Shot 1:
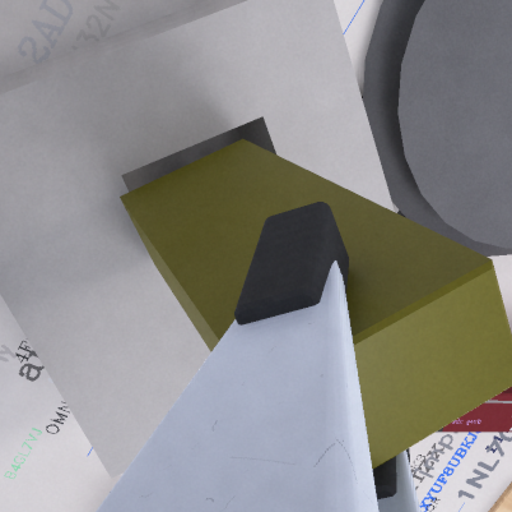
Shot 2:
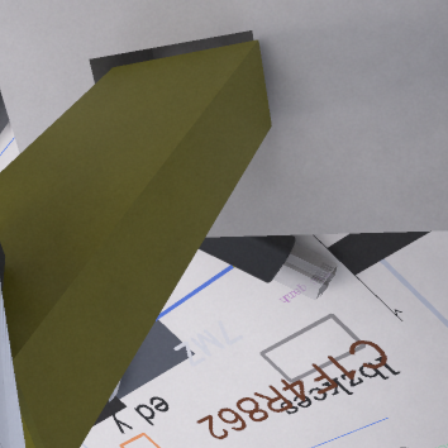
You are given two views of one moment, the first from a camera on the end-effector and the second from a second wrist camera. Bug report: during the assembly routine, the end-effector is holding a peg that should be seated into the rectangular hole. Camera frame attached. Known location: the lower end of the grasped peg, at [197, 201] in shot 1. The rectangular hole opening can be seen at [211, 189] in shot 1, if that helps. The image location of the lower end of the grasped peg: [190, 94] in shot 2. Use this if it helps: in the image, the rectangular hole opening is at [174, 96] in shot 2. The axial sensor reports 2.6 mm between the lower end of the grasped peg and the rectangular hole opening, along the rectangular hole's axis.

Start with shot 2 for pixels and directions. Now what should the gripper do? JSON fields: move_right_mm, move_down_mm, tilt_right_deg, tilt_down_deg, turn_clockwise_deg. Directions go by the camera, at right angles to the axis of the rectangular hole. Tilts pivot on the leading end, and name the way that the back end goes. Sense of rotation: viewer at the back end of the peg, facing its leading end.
{"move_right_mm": -4.2, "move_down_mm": 2.3, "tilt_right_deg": 2, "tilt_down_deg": -1, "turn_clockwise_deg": 2}
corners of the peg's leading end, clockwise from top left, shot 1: [123, 197], [240, 142], [266, 204], [155, 260]
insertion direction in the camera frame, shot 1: [-0.36, -0.36, 0.86]
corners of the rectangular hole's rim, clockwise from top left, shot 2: [88, 59], [252, 30], [265, 135], [110, 150]
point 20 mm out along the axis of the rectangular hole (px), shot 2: [147, 131]
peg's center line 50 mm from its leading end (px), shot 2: [104, 198]
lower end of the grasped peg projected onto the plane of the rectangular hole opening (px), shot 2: [193, 90]
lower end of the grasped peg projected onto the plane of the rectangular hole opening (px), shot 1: [195, 199]
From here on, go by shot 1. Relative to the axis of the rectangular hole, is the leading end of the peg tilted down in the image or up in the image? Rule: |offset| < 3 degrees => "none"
none
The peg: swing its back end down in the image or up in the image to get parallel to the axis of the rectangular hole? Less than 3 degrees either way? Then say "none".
none
